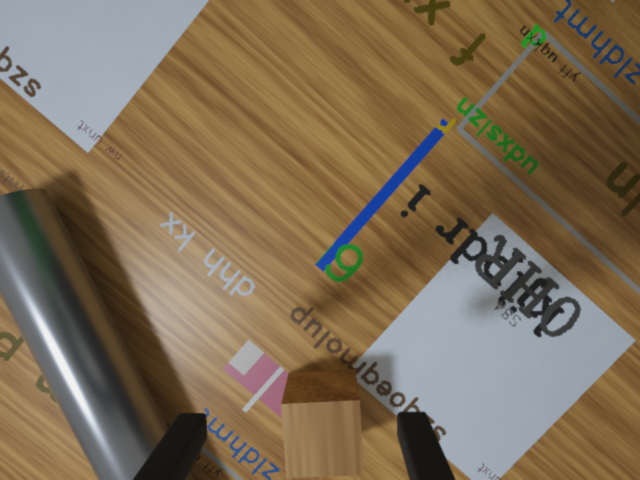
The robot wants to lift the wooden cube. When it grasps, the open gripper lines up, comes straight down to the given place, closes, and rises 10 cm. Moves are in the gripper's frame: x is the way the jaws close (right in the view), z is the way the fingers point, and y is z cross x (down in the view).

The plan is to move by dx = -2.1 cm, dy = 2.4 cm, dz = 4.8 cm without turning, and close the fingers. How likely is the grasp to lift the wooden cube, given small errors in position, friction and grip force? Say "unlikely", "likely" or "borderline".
unlikely

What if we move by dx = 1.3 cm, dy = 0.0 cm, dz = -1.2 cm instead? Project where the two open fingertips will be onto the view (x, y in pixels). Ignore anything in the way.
(242, 448) and (452, 447)

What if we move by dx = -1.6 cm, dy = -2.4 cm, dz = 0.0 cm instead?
(150, 349) and (341, 346)

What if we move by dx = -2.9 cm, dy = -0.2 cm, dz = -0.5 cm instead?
(104, 429) and (299, 428)

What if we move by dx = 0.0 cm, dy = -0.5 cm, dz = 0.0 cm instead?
(206, 411) and (397, 410)

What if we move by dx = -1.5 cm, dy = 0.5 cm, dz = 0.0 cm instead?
(157, 442) and (345, 441)

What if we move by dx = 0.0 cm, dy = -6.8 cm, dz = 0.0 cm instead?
(196, 199) and (396, 195)

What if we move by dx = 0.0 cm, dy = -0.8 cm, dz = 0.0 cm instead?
(206, 400) and (396, 398)
